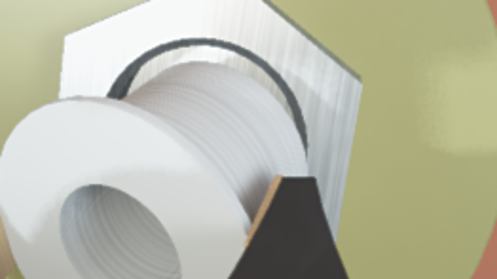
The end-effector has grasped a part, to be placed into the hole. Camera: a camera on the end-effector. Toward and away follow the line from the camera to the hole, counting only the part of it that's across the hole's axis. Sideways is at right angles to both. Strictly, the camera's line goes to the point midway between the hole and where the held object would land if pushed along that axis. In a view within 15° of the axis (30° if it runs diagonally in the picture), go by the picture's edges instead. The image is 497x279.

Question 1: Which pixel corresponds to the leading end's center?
[216, 155]

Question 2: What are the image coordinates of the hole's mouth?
[200, 146]

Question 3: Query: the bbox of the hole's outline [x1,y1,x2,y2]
[106, 48, 296, 238]

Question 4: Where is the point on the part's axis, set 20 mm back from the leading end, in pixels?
[158, 211]

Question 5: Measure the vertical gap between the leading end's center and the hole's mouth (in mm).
7.7

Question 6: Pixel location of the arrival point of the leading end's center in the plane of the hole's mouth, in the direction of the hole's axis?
[221, 144]

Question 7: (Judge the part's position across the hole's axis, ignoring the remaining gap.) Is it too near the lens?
Yes

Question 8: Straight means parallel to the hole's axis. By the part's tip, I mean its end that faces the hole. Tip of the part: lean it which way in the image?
Left

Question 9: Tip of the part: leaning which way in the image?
Right

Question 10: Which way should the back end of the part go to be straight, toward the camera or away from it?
Toward the camera, by 21°.

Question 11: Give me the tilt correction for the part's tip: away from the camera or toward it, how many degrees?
Away from the camera, 21°
